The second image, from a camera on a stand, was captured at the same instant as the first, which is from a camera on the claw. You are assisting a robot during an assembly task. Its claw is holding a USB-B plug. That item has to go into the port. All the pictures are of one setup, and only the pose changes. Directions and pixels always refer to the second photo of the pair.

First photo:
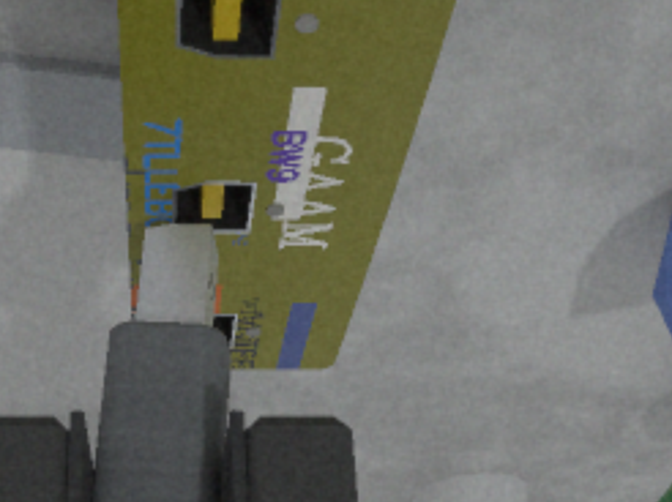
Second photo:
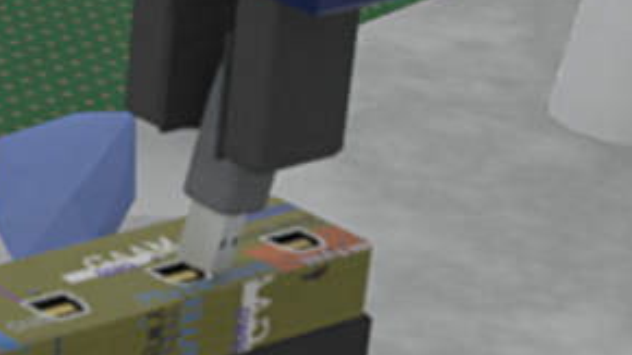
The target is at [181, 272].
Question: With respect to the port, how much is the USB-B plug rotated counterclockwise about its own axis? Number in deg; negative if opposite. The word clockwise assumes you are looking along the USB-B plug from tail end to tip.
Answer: 8
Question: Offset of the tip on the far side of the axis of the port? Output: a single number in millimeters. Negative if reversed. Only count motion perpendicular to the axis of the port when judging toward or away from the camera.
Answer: -1
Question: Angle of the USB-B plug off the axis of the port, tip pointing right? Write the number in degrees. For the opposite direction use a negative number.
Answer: -10

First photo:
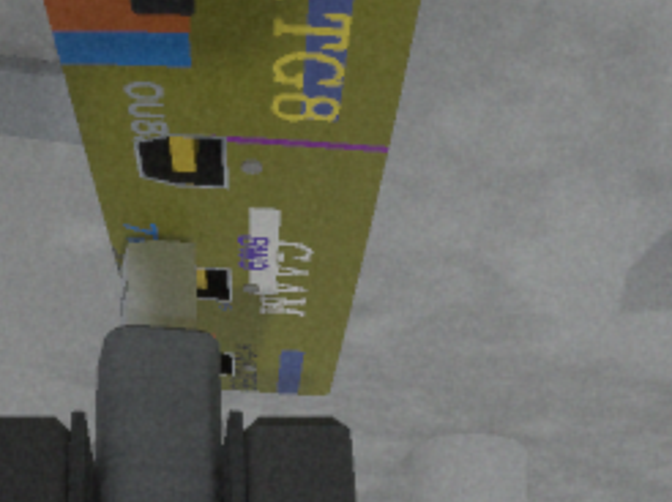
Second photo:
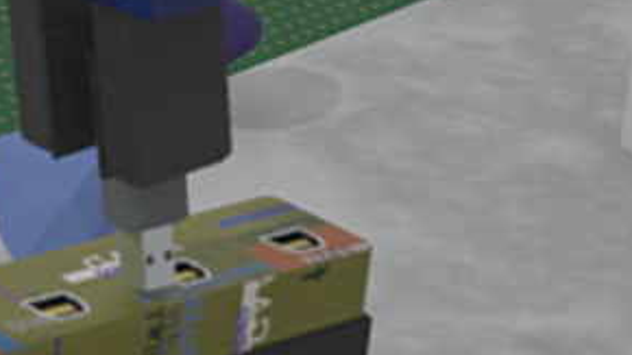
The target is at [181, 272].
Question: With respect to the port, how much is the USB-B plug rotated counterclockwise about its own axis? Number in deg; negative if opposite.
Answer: -14
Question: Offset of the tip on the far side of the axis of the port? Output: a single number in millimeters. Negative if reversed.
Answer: -10
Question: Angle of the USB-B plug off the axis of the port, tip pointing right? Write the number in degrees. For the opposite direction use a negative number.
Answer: 9

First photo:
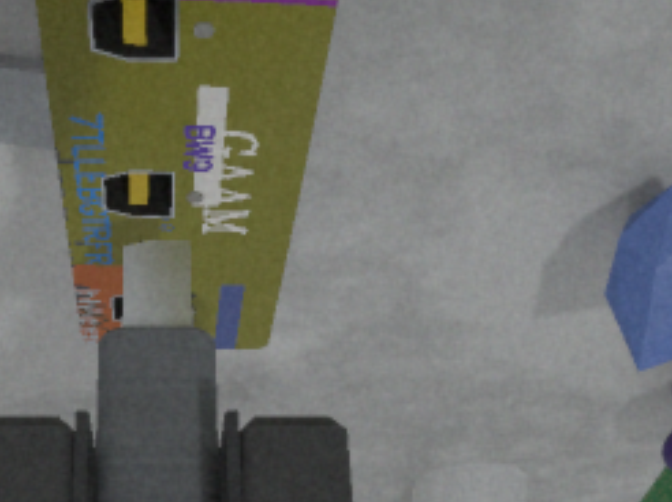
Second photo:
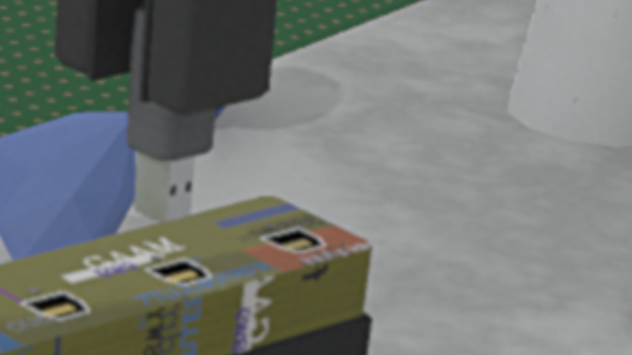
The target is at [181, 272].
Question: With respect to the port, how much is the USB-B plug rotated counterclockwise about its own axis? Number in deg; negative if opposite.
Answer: 0
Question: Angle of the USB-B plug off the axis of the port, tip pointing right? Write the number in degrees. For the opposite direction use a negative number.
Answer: 1

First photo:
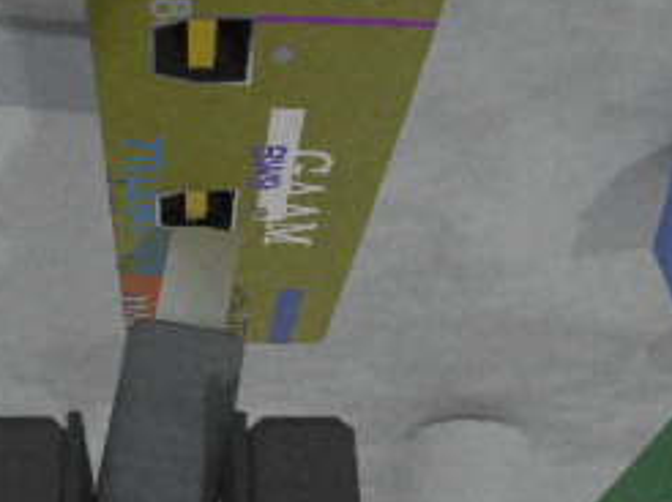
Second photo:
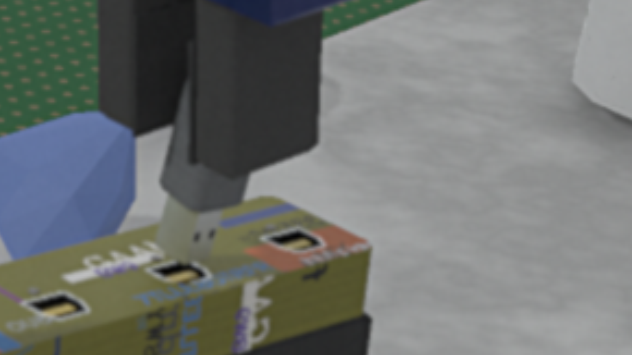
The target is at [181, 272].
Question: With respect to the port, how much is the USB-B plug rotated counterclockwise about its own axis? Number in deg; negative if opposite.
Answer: -1
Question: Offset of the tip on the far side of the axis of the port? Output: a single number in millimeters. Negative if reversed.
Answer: 1
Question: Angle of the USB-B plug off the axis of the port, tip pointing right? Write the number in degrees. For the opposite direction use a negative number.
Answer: -9

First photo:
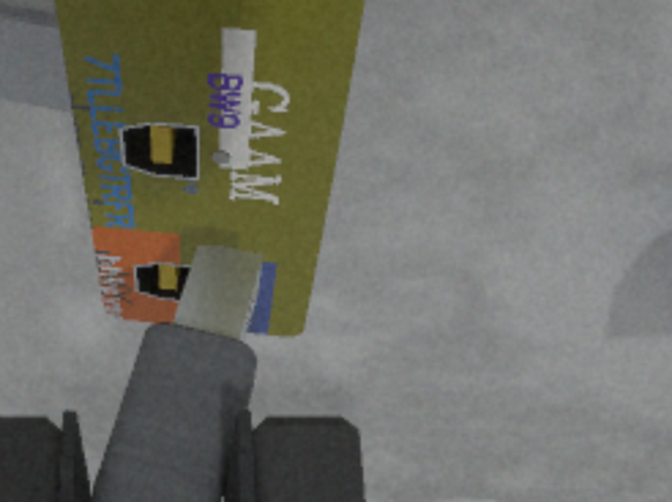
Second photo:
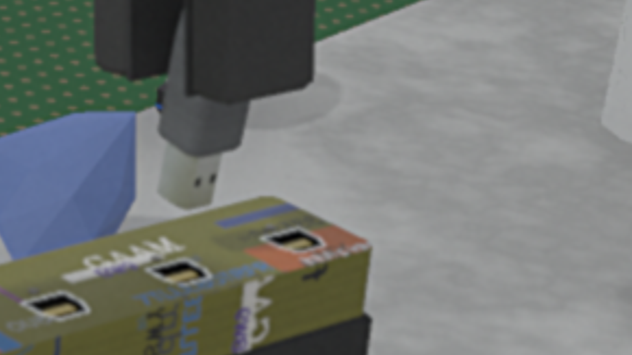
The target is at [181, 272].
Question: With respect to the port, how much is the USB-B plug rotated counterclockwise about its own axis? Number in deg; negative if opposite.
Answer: -1
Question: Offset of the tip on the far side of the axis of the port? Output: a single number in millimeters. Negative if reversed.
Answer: 12
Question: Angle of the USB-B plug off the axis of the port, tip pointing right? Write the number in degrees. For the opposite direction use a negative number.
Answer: -6
